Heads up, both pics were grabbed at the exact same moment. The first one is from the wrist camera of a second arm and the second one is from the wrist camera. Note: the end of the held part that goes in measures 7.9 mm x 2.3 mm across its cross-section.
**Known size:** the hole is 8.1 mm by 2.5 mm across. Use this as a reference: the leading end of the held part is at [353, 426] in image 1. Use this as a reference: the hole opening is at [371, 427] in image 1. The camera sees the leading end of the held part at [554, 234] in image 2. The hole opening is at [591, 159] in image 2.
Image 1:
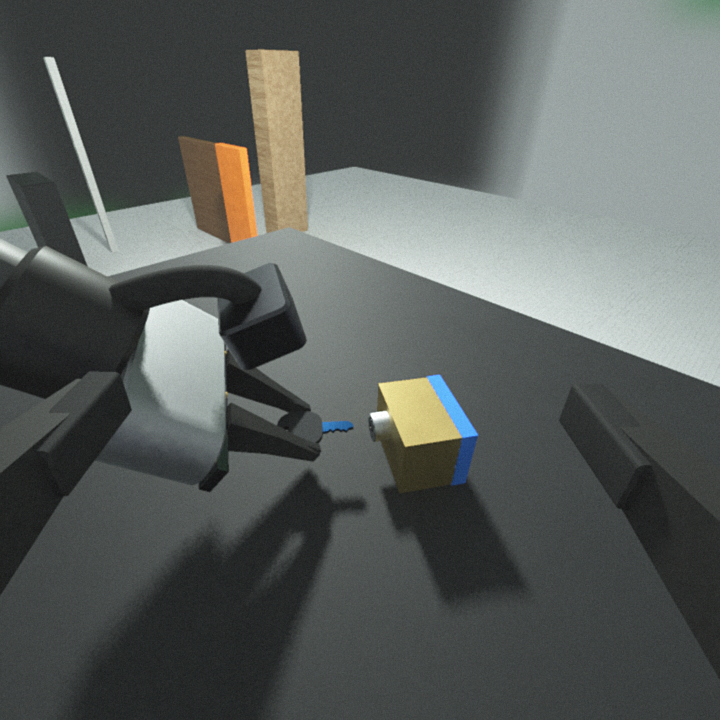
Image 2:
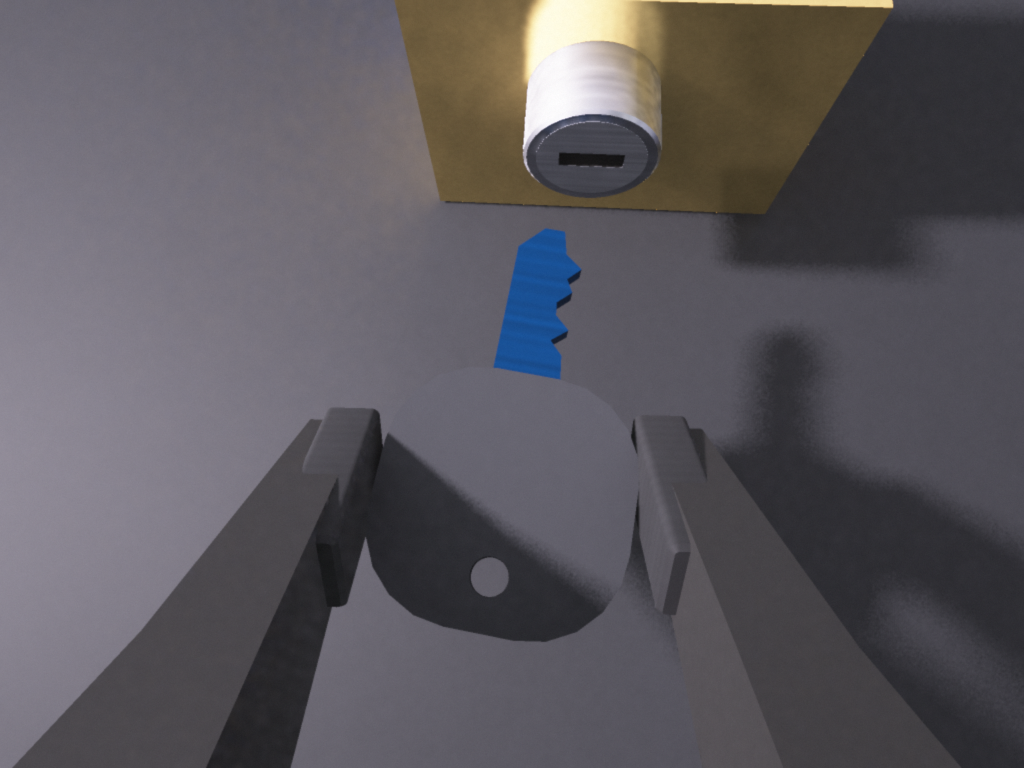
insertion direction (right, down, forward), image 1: [0.98, -0.11, 0.17]
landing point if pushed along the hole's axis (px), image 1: [369, 424]
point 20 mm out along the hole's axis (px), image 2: [586, 305]
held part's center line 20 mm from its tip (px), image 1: [320, 428]
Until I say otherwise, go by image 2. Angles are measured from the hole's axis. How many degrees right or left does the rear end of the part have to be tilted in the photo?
7° right.
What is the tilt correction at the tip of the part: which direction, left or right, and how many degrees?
Left, 7°
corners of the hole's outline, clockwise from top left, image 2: [559, 152], [625, 154], [622, 167], [558, 165]
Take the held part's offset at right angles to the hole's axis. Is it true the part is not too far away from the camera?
No
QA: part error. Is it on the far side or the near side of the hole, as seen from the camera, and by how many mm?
Far side, 0.7 mm
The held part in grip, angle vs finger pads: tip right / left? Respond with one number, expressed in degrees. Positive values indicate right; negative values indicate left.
9
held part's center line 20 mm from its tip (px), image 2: [525, 389]
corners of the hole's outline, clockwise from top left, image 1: [369, 421], [373, 431], [373, 434], [369, 424]
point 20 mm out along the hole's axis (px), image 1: [338, 432]
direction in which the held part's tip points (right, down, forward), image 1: [1.00, -0.05, 0.07]
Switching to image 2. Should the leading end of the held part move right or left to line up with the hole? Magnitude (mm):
4.1 mm right
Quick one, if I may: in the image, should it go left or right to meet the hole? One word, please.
right
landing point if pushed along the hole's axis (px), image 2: [558, 162]
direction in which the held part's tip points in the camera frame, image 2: [0.19, -0.94, 0.29]
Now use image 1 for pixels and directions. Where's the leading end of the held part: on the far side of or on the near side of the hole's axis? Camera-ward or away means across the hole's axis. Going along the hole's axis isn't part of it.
far side
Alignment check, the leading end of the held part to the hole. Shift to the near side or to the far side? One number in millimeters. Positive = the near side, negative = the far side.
3.5
